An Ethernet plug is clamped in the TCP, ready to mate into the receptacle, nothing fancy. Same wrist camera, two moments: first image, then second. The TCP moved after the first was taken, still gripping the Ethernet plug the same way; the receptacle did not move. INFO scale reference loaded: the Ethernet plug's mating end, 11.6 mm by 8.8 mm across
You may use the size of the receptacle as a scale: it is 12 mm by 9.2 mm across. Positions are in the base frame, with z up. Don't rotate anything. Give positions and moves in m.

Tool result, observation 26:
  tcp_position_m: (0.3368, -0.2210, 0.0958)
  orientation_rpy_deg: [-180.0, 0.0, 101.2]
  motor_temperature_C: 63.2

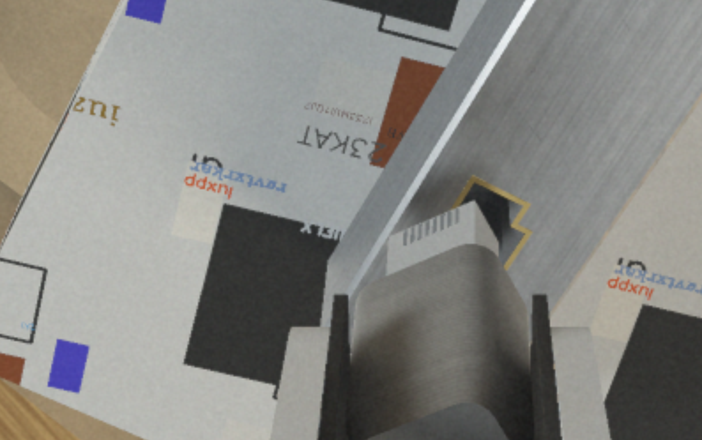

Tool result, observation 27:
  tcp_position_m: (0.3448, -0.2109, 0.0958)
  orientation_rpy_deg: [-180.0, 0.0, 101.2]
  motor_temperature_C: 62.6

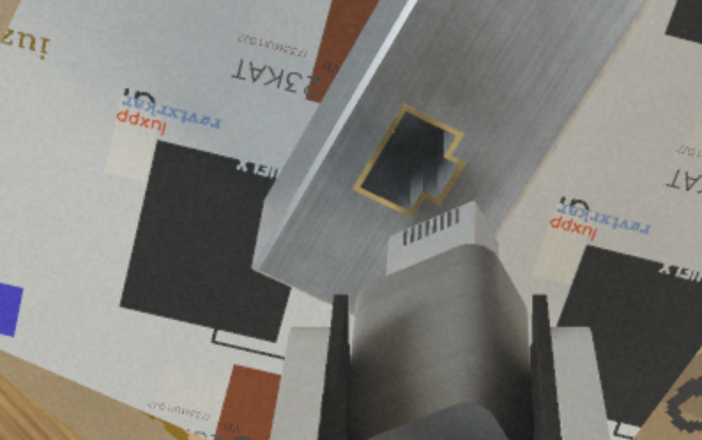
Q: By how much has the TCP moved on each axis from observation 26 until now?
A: (0.0080, 0.0101, 0.0000)
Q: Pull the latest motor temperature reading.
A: 62.6 C
